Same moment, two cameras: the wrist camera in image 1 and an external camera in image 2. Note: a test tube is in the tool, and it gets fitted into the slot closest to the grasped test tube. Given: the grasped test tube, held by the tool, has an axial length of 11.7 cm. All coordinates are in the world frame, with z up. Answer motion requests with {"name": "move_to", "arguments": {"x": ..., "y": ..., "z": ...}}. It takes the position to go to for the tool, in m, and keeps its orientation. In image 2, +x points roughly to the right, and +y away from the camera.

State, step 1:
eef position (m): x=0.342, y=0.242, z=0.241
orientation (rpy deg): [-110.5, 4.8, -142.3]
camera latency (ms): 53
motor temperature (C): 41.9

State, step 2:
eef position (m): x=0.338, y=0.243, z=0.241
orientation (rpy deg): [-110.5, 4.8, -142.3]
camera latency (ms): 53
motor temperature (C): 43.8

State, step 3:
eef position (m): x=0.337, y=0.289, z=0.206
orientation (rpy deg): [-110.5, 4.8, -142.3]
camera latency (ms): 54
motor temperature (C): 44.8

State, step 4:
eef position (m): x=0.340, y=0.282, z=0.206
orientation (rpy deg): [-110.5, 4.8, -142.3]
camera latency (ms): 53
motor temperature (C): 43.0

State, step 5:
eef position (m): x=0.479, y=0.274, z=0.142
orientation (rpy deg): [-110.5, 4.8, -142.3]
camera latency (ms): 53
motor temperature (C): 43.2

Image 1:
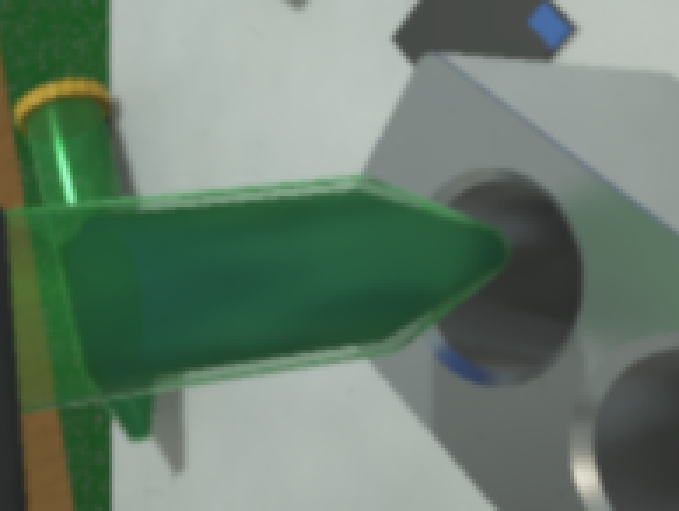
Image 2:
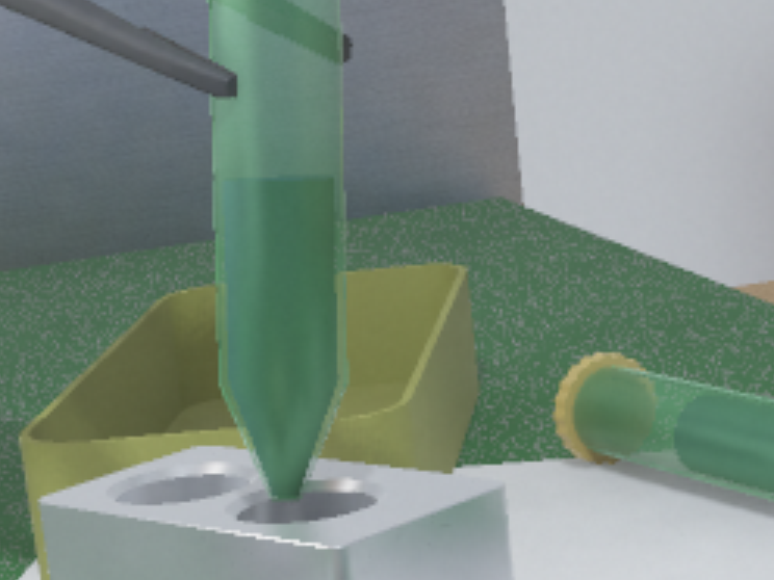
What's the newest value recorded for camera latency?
53 ms
